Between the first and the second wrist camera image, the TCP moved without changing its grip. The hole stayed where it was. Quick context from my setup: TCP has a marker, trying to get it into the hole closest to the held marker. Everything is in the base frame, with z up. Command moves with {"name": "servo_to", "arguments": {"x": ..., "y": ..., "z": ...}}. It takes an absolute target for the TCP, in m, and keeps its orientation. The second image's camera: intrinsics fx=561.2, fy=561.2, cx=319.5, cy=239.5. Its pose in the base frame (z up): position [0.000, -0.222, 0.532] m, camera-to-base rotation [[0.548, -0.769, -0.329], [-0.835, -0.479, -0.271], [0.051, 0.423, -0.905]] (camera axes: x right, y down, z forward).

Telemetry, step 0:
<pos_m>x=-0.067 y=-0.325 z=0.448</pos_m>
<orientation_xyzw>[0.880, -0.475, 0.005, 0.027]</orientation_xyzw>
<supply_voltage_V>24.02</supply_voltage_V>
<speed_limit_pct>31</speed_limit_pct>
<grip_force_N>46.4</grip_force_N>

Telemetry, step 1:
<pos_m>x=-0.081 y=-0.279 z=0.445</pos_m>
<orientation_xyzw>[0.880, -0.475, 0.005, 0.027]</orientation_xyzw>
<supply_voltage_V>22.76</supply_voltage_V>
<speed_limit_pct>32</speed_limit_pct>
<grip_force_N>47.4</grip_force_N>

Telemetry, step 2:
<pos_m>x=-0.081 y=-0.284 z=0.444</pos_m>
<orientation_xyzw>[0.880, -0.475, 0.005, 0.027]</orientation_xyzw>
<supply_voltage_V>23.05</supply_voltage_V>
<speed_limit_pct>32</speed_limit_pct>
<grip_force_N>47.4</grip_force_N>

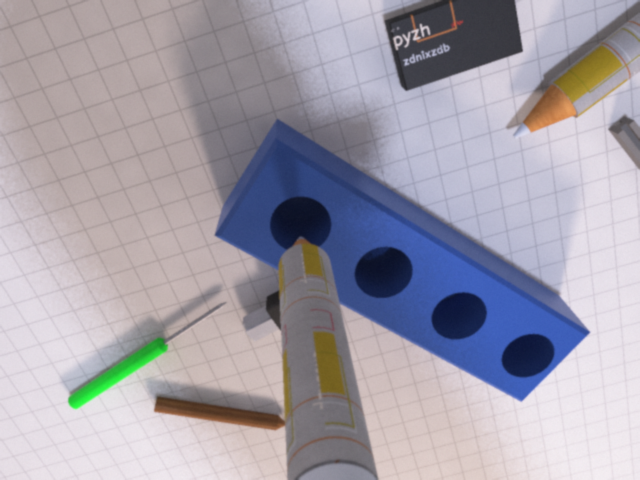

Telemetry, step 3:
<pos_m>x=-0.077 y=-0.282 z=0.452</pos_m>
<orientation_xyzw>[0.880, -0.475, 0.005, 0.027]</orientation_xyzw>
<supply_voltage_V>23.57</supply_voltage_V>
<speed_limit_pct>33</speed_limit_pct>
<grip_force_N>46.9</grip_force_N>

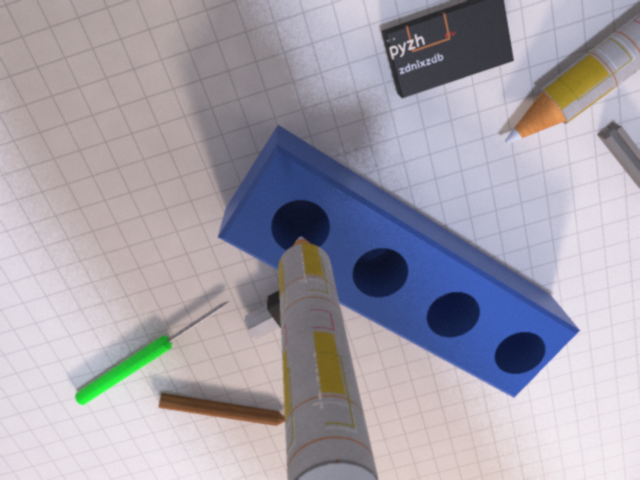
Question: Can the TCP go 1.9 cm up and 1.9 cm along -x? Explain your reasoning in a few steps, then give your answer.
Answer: Now at x=-0.077 y=-0.282 z=0.452
Move by x=-0.019 y=0.000 z=0.019
x: -0.077 - 0.019 = -0.096
y: -0.282 + 0.000 = -0.282
z: 0.452 + 0.019 = 0.471
Answer: {"name": "servo_to", "arguments": {"x": -0.096, "y": -0.282, "z": 0.471}}
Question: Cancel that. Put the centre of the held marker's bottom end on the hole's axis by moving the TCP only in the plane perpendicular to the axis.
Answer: {"name": "servo_to", "arguments": {"x": -0.077, "y": -0.282, "z": 0.452}}
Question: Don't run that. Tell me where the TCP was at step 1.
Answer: x=-0.081 y=-0.279 z=0.445
